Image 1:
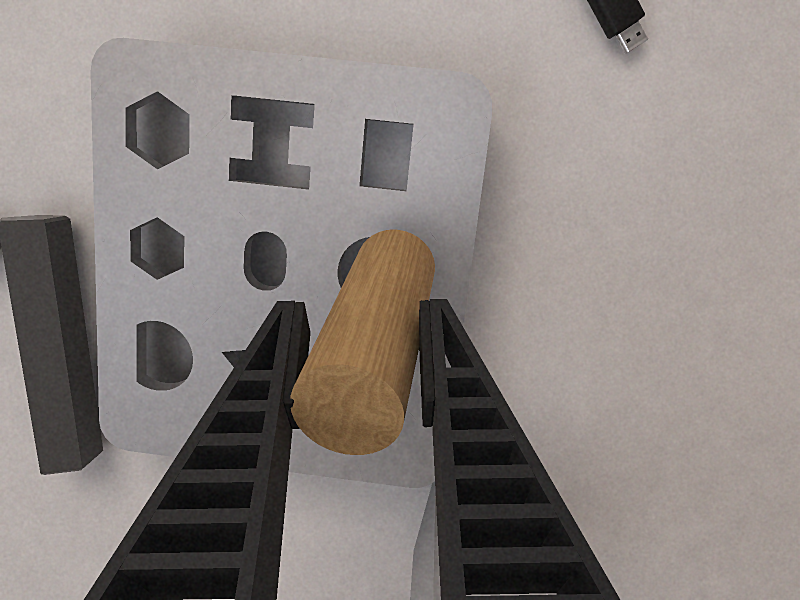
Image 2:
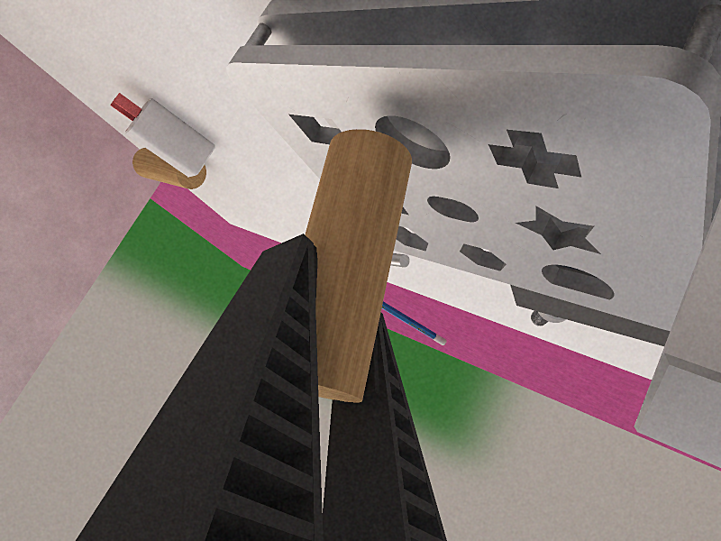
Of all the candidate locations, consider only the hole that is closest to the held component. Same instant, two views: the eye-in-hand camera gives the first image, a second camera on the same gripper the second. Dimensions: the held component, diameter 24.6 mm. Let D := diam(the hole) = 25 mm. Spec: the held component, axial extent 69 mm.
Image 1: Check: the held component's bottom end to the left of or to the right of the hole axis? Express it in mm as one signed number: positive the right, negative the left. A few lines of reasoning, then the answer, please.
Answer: Tip at (395, 266), hole at (374, 274)
Gap along the axis ≈ 10.6 mm
Pushed straight in, it lands at (398, 260)
Its miss has a component of 23.5 px to the right
Scale that way ≈ 3.01 px/mm
Offset = 23.5 / 3.01 = 7.8 mm
So: +7.8
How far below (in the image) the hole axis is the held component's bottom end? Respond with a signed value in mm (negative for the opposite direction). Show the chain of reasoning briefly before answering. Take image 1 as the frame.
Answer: Tip at (395, 266), hole at (374, 274)
Gap along the axis ≈ 10.6 mm
Pushed straight in, it lands at (398, 260)
Its miss has a component of 14.4 px toward the top of the picture
Scale that way ≈ 2.98 px/mm
Offset = 14.4 / 2.98 = 4.8 mm
So: -4.8
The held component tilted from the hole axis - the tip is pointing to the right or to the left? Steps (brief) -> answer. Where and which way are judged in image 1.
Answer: Tip at (395, 266)
50 mm back along its center line: (364, 359)
If it were straight, that would be at (379, 306)
The difference has a component of 16.6 px to the left
At about 4.25 px/mm, that's 16.6 / 4.25 = 3.9 mm
Its tail end leans asin(3.9 / 50) = 4° that way, so its tip points to the right
So: right
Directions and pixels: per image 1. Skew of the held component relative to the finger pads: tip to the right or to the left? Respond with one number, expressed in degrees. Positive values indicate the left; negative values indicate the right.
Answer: -9
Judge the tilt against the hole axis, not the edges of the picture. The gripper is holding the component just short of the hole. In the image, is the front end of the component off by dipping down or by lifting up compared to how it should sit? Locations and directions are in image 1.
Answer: up
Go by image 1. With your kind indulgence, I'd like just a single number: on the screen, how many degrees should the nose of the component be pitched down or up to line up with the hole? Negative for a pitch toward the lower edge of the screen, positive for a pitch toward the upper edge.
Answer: -16°
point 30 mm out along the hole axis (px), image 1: (363, 295)
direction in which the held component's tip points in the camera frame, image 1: [0.14, -0.49, 0.86]
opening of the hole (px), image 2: (411, 143)
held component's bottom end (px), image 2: (370, 155)
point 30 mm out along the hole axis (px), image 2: (365, 227)
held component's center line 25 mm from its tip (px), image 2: (352, 231)
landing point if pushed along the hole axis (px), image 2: (387, 126)
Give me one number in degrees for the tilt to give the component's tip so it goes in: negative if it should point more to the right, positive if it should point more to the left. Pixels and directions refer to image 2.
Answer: -14°
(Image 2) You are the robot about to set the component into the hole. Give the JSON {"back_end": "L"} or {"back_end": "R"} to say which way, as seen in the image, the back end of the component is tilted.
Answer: {"back_end": "R"}
